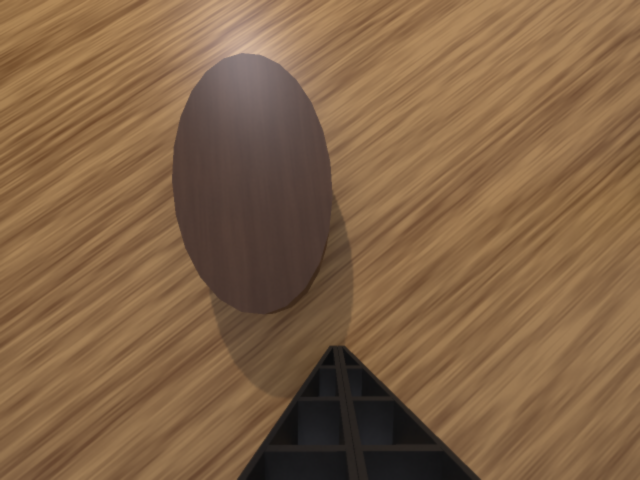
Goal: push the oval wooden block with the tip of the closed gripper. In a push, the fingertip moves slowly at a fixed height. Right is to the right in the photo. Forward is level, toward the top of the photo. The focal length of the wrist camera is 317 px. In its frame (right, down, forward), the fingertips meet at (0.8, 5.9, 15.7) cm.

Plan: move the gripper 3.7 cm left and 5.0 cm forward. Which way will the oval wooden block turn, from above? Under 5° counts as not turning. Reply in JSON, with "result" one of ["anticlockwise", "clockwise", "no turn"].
{"result": "clockwise"}

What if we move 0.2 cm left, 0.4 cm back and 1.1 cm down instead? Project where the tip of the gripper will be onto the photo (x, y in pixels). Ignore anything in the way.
(332, 363)

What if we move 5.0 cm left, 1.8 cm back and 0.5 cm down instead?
(235, 395)

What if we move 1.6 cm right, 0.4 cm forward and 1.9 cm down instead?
(363, 347)

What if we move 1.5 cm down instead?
(335, 355)

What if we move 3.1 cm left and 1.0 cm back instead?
(273, 381)
